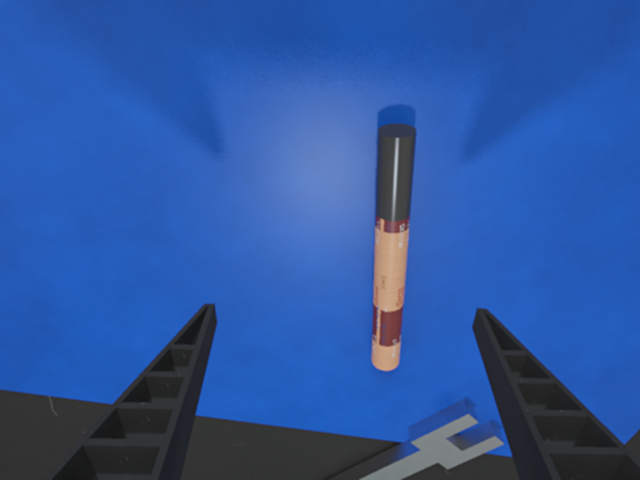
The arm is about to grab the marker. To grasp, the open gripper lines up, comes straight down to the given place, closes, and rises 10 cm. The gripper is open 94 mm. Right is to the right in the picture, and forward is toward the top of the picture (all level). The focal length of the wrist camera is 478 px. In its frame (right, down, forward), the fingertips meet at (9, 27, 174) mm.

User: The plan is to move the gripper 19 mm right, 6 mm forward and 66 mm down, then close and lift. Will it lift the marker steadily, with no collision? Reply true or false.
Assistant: true

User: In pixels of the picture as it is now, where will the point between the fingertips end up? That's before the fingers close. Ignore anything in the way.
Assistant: (382, 209)

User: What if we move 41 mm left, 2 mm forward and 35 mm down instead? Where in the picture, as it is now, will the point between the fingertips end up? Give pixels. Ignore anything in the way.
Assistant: (246, 255)

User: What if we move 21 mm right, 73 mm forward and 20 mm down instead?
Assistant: (416, 98)
